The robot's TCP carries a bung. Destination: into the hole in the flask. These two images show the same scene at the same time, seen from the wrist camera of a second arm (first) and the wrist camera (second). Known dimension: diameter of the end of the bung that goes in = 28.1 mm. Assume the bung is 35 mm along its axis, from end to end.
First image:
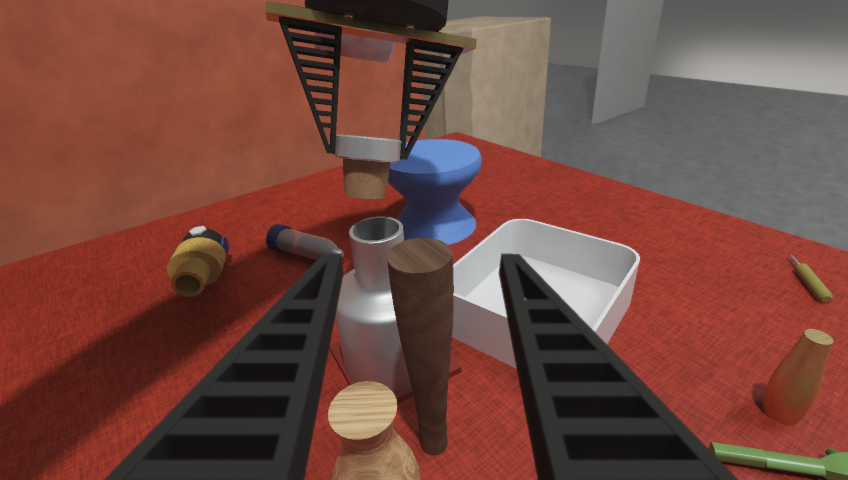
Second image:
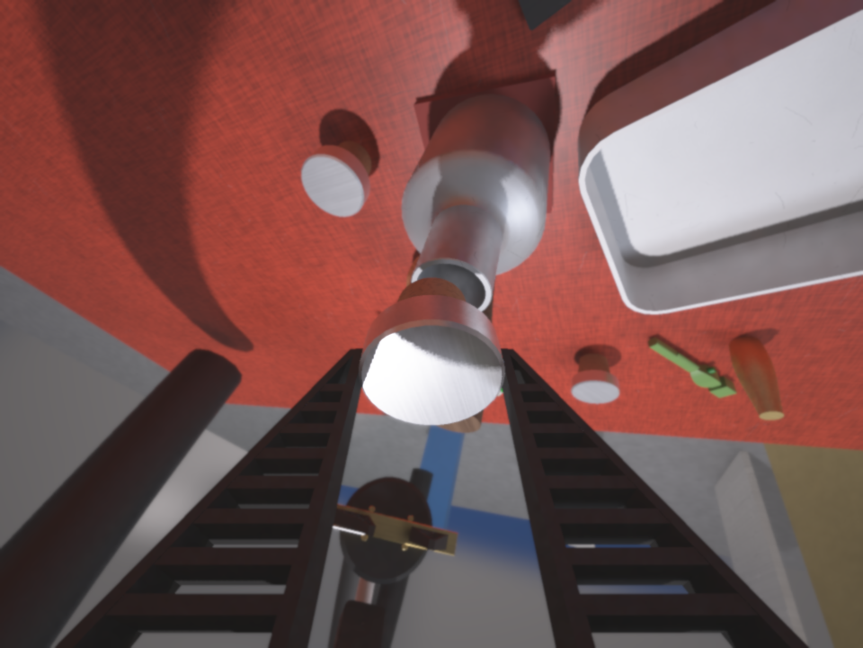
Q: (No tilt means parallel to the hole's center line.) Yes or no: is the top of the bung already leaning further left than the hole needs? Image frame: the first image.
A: no
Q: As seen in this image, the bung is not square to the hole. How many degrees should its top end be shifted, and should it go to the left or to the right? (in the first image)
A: 11 degrees, to the left
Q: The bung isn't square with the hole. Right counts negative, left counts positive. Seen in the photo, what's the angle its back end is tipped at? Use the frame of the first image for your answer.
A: -11°
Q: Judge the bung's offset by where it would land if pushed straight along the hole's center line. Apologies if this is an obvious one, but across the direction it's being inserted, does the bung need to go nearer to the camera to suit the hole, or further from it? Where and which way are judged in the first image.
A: nearer
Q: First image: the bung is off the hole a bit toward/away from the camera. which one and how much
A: away, 8.9 mm
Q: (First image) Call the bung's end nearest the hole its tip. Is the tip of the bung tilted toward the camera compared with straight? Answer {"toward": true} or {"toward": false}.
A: {"toward": true}
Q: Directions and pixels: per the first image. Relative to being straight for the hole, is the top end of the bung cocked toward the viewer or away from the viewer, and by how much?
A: Away from the viewer, 17°
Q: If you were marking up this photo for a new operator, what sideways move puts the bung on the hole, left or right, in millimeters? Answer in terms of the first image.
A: Right, 4.3 mm
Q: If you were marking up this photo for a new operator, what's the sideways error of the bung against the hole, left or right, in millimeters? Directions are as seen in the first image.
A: Left, 4.3 mm
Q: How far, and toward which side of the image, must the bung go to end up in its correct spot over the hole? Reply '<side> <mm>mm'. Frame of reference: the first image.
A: right 4.3mm
